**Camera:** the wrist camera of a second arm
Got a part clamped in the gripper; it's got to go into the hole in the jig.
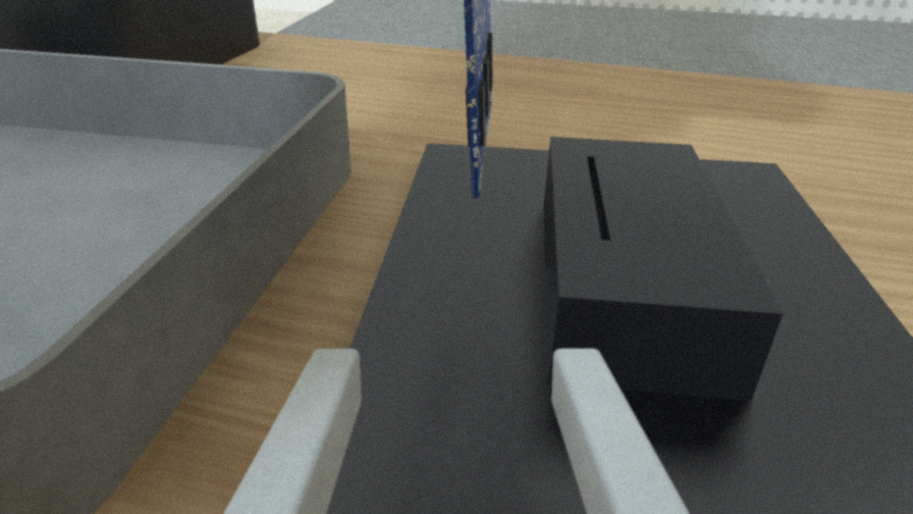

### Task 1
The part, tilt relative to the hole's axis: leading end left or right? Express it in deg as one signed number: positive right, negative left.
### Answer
3
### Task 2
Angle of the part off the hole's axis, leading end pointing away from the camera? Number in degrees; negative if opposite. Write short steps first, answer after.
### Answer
If it were straight, the part would be seen about 68° from end-on
It's seen about 61° from end-on
Its upper end leans 68 - 61 = 7° closer to the camera, so its leading end points farther from the camera
=> 7
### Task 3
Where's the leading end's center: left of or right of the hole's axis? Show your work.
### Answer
Leading end at (482, 146), hole at (597, 193)
Gap along the axis ≈ 11.4 mm
Pushed straight in, it lands at (481, 187)
Its miss has a component of 116.2 px left
Scale that way ≈ 3.92 px/mm
Offset = 116.2 / 3.92 = 29.6 mm
=> Left
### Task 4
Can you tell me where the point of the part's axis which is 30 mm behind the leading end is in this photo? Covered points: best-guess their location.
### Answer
(479, 24)
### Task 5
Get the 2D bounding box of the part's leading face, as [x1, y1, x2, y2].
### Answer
[471, 104, 491, 197]
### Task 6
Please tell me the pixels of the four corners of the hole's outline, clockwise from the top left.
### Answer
(586, 156), (594, 156), (610, 240), (601, 240)
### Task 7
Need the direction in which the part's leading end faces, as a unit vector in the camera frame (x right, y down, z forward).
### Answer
[0.05, 0.78, 0.63]
